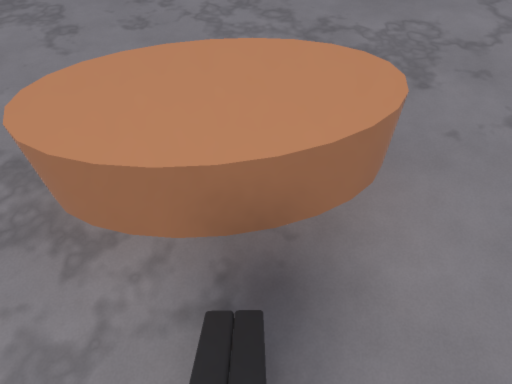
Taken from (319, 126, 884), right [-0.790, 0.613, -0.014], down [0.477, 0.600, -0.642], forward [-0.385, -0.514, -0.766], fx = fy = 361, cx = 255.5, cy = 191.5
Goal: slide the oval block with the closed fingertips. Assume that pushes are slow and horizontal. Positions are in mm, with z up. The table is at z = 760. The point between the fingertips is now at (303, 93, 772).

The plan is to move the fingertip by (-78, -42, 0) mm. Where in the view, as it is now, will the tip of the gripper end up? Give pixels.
(323, 153)

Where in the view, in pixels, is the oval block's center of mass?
(216, 131)

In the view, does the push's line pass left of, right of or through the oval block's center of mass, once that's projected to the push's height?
Right of it

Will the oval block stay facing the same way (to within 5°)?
No

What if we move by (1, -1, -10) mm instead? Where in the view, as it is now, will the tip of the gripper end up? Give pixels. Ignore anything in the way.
(231, 348)

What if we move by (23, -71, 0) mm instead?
(76, 226)

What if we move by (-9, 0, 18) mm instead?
(258, 297)

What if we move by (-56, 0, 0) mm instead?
(361, 241)

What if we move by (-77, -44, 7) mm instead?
(319, 139)
